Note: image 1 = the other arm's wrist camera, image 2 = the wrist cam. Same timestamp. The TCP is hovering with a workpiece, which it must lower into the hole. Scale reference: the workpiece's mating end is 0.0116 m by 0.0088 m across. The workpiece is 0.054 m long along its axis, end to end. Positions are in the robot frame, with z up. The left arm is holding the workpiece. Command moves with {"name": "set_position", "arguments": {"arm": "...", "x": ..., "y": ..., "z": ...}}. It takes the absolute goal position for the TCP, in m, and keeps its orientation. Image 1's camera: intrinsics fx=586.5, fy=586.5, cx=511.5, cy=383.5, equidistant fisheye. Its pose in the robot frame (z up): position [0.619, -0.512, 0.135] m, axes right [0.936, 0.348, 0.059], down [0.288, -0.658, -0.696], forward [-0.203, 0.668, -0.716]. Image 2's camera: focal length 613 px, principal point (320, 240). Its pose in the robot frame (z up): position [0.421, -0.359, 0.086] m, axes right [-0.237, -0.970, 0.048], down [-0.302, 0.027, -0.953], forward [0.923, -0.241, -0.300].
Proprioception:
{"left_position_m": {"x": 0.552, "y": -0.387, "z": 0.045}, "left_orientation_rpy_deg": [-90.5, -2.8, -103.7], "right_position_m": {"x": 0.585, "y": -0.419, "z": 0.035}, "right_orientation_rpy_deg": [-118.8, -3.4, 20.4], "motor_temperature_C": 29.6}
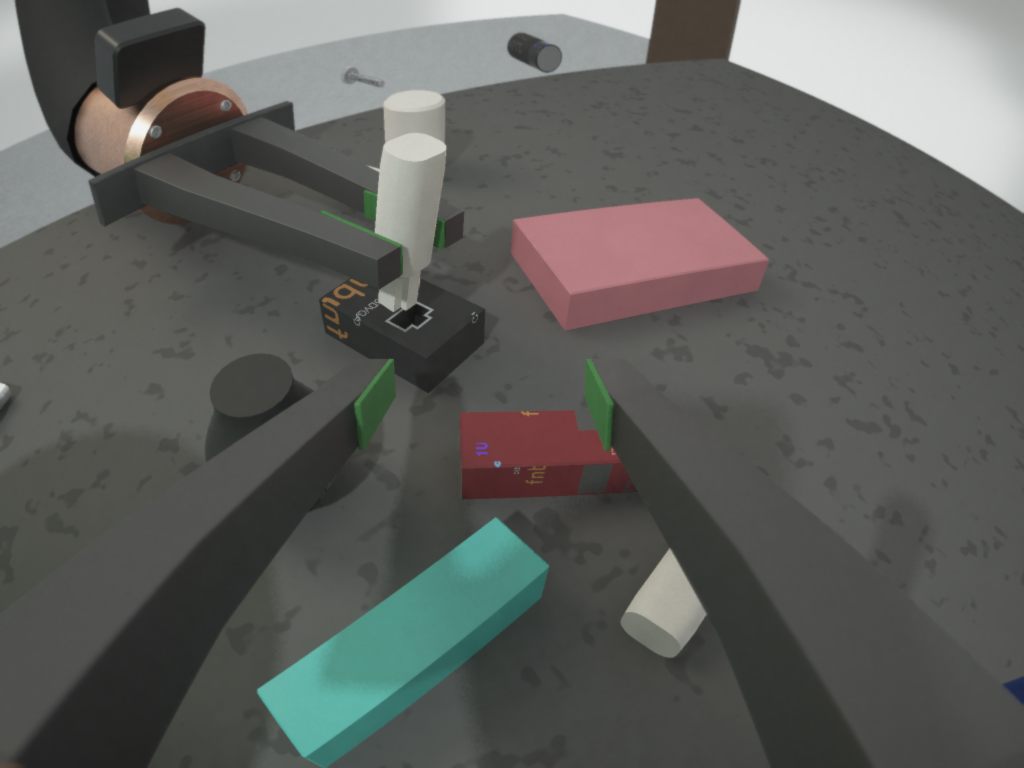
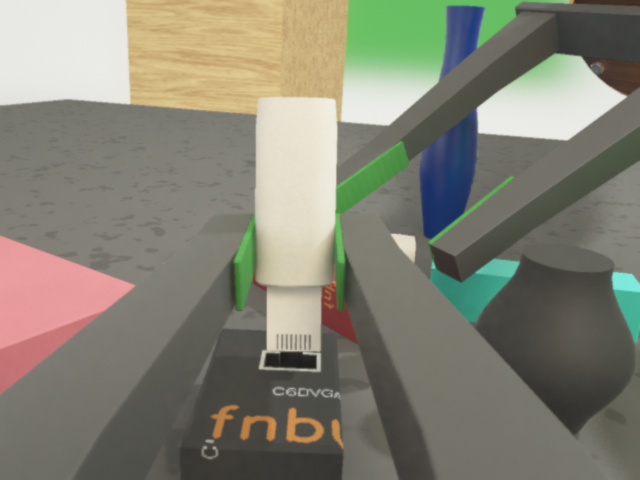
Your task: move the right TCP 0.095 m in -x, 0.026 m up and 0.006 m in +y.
{"name": "set_position", "arguments": {"arm": "right", "x": 0.490, "y": -0.413, "z": 0.061}}
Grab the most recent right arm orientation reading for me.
[-118.8, -3.4, 20.4]
